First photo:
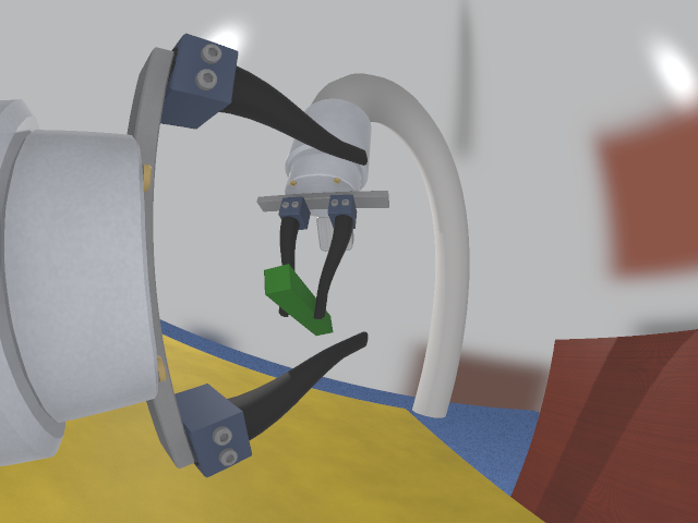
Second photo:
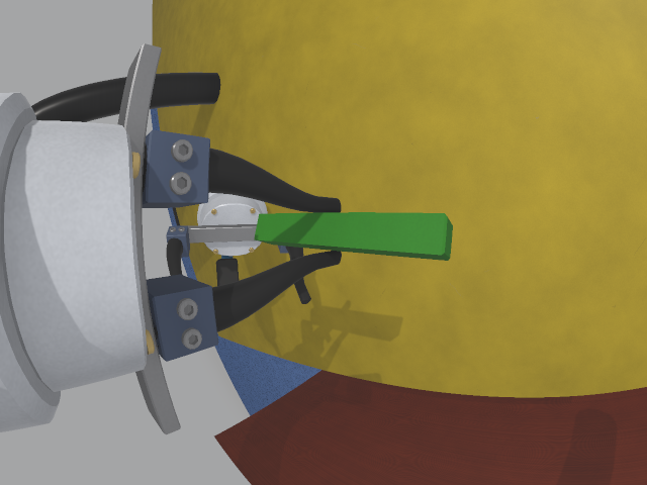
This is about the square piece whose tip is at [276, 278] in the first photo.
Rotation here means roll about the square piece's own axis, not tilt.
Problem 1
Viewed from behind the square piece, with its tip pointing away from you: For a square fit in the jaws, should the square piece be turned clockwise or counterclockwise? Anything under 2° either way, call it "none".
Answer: Counterclockwise
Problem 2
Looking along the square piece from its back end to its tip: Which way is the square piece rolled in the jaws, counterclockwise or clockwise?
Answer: Clockwise
